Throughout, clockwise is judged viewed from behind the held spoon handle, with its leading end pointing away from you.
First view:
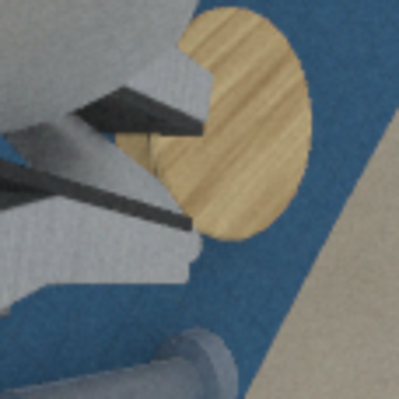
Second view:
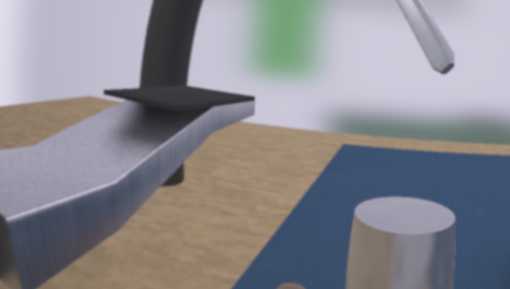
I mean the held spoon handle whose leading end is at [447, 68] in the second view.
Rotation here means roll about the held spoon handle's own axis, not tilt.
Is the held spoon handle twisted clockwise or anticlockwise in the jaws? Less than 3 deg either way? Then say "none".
Anticlockwise
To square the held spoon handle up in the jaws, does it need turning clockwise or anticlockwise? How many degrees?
Clockwise, 19.8 deg
